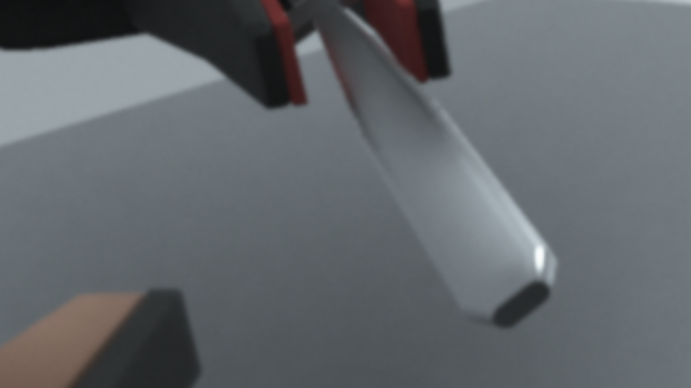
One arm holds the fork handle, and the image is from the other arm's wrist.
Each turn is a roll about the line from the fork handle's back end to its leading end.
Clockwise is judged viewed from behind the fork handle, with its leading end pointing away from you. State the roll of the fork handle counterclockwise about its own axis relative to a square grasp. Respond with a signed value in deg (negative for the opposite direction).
-28
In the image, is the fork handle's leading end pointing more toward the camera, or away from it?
toward
